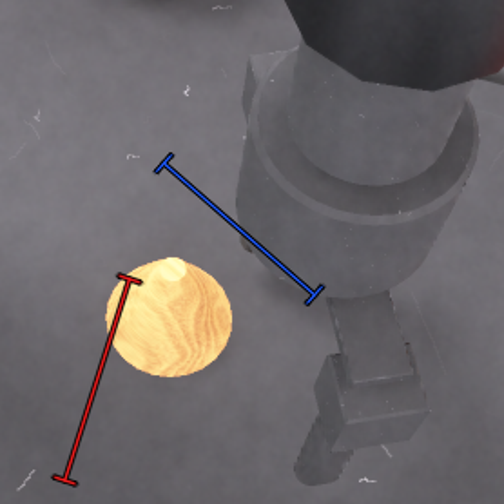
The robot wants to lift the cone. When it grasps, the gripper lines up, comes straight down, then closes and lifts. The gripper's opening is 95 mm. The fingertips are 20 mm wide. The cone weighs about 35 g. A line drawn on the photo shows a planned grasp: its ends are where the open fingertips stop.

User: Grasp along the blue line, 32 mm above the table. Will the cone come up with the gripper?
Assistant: No.
